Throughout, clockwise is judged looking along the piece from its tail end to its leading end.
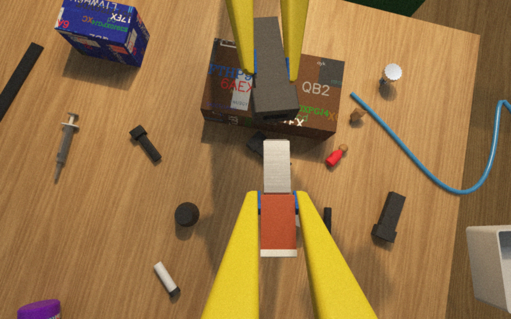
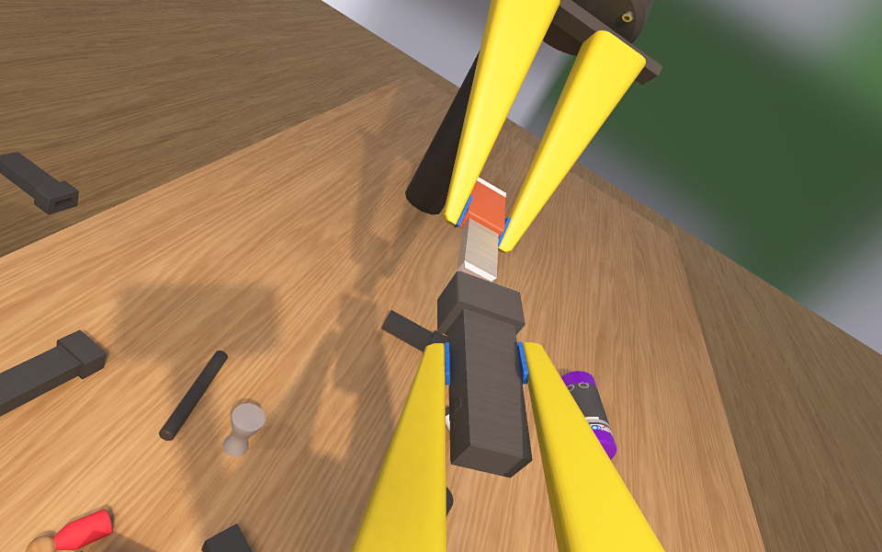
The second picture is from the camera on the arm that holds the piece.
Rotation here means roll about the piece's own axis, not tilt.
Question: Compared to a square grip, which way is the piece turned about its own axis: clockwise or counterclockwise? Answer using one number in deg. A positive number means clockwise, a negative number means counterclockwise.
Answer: 27

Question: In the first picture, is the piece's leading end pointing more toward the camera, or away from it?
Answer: toward

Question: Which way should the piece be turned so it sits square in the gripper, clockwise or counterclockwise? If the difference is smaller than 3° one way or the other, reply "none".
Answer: counterclockwise
